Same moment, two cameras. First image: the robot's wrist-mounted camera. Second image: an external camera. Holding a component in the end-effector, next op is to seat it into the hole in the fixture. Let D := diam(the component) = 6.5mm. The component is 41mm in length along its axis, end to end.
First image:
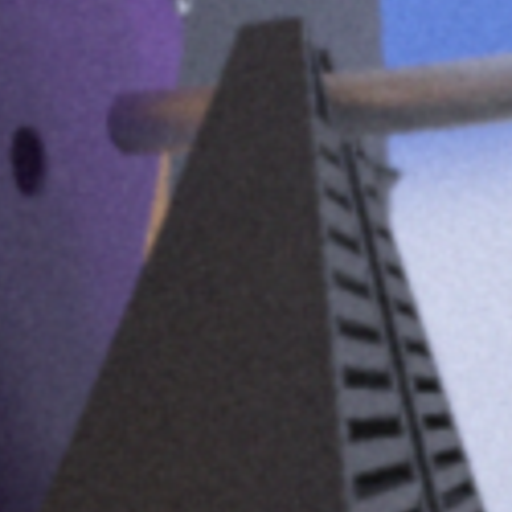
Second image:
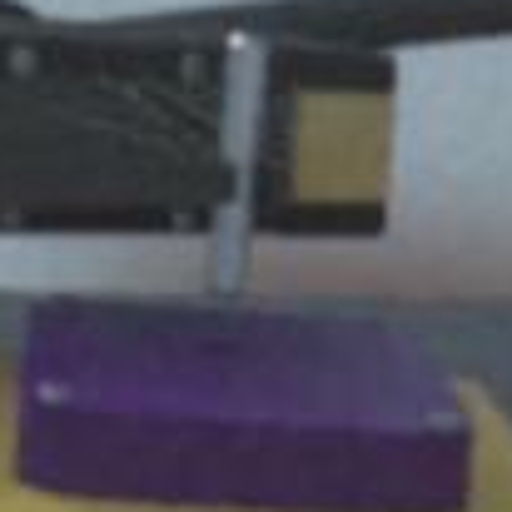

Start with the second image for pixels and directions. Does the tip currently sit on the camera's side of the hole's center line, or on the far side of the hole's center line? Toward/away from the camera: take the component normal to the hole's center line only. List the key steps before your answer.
The second image: tip at (225, 295), hole at (215, 347)
The first image: tip at (116, 123), hole at (29, 161)
Let g be the gap along the axis, d the offset away from the second image's camera, and s the offset to the right in the second image
s ≈ 0.9 mm
In the second image it looks 8.3 mm out along the axis: 0.98 g + 0.18 d = 8.3
In the first image it looks -3.3 mm across the axis (down is positive): 0.73 d - 0.68 s = -3.3
Solving: g = 9.1 mm, d = -3.7 mm
So: Camera's side

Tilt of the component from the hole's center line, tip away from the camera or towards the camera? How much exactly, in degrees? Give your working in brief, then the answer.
If it were straight, the component would be seen about 81° from end-on
It's seen about 84° from end-on
Its tail end leans 84 - 81 = 3° away from the camera, so its tip points towards the camera
So: 3 degrees towards

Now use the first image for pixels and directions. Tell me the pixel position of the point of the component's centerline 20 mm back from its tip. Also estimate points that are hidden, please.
(309, 109)

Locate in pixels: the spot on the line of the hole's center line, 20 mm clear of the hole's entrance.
(218, 148)

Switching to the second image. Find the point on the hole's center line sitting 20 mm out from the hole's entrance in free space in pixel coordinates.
(224, 222)

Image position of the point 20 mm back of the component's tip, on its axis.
(237, 169)

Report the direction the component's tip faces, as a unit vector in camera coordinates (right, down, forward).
[-0.10, 0.98, -0.16]

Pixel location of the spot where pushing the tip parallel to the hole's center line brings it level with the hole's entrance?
(220, 352)

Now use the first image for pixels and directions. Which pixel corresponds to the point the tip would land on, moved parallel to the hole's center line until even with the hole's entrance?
(35, 129)

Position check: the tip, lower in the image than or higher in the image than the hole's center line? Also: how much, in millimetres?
3.3 mm higher

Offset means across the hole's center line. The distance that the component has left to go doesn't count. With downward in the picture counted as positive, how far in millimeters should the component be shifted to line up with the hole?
+3.3 mm
